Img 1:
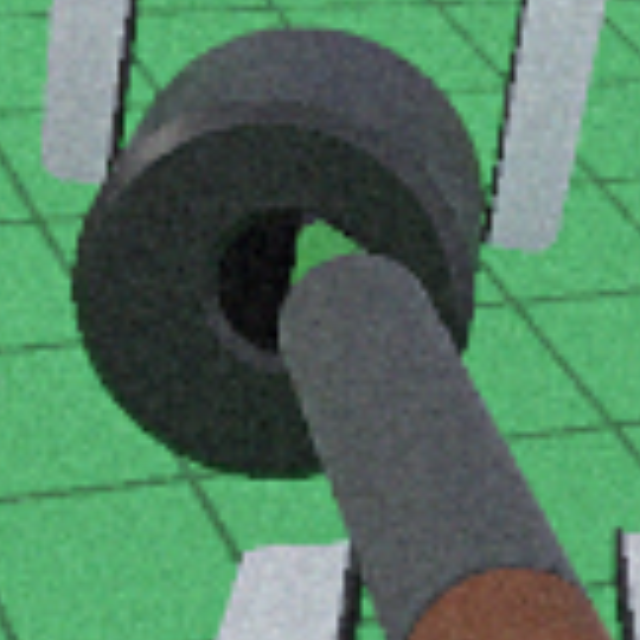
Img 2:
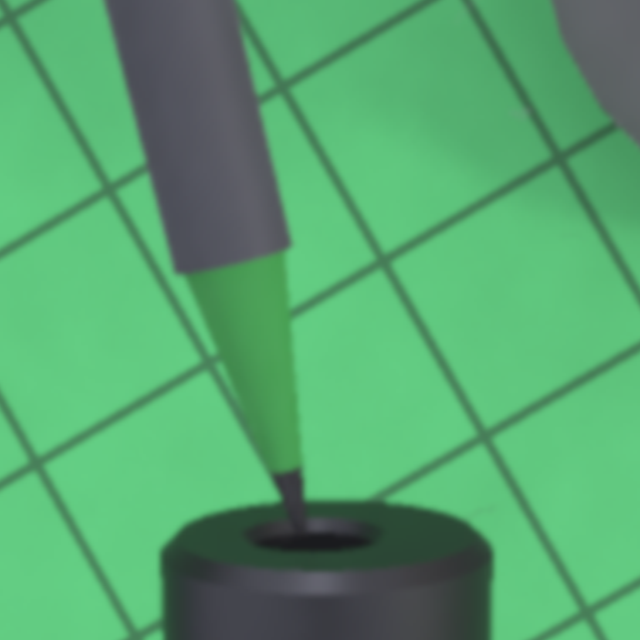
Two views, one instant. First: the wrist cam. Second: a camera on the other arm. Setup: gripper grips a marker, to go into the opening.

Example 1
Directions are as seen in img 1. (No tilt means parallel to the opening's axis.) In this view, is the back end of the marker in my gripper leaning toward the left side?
No
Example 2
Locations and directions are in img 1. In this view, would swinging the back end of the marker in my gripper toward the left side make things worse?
No
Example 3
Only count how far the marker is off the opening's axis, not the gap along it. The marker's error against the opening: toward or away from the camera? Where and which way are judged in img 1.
Toward
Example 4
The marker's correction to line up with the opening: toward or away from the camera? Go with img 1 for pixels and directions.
Away
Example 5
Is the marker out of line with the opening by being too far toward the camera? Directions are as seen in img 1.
Yes
